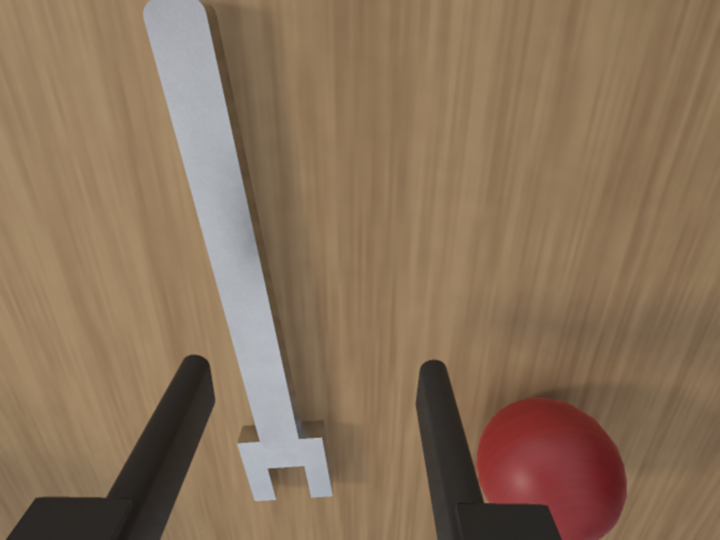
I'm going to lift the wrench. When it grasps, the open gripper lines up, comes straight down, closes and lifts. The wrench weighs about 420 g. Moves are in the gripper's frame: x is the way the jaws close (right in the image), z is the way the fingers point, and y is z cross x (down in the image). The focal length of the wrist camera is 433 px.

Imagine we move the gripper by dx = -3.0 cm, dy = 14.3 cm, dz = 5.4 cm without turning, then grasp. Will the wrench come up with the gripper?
No

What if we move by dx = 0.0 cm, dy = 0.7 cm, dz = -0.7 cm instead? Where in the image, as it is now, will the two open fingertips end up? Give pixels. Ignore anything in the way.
[210, 413] and [417, 417]

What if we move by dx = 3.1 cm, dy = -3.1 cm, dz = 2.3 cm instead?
[321, 256] and [512, 261]

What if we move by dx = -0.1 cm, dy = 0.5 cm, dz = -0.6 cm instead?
[206, 403] and [412, 407]
